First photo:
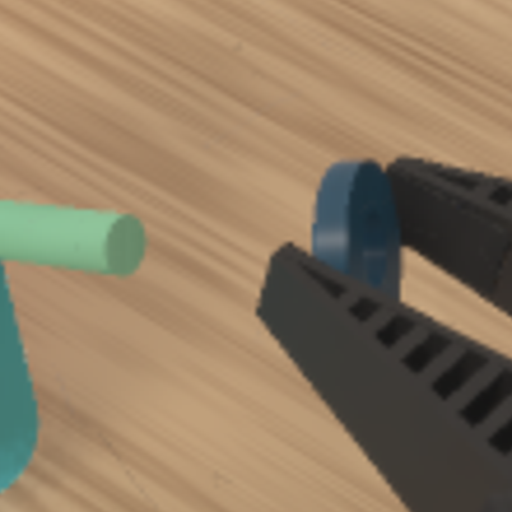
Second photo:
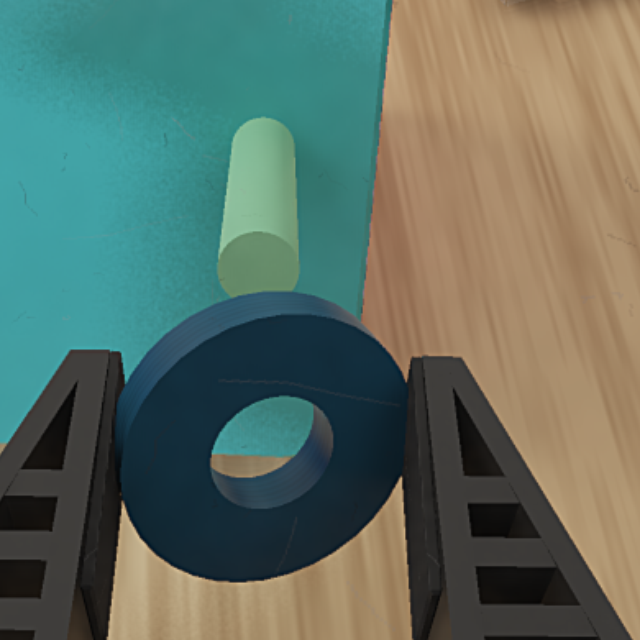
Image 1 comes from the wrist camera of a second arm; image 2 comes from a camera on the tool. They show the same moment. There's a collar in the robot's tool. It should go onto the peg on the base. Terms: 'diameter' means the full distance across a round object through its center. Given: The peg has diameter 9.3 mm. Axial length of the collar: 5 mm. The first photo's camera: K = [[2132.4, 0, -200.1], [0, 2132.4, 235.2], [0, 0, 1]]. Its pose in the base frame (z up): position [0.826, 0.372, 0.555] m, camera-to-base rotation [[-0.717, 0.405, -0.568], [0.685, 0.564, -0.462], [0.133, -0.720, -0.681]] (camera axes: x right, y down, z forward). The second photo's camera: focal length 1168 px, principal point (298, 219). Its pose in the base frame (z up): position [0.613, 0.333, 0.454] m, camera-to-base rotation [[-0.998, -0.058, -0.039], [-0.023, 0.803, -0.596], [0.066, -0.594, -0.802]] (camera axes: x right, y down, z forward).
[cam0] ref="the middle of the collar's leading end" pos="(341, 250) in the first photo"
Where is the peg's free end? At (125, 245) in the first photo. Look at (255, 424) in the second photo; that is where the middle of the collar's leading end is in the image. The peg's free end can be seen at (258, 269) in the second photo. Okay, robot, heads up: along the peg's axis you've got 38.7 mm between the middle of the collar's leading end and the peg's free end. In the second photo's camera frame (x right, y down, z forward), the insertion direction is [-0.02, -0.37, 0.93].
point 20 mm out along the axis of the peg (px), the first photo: (233, 259)
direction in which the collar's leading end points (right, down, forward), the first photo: [-0.84, 0.05, 0.54]
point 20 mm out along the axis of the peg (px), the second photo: (254, 352)
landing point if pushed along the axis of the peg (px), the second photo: (262, 242)
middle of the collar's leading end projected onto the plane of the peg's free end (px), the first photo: (122, 224)
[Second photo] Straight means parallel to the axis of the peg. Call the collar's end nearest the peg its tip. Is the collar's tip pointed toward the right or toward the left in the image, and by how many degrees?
Toward the left, 19°
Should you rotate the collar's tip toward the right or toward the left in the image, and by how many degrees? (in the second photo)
Toward the right, 19°
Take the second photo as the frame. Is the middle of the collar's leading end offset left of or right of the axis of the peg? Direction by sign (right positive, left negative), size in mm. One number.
+0.3
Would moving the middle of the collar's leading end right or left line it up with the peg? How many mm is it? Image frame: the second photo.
0.3 mm left
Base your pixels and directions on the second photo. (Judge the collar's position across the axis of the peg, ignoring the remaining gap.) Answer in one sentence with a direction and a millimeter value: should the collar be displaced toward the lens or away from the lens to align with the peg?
It should be displaced 3.4 mm away from the lens.
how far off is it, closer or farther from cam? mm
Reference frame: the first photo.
closer, 1.4 mm
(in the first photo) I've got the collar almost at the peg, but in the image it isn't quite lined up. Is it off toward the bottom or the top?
top
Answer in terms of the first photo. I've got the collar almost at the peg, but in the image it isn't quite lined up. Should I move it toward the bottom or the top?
bottom
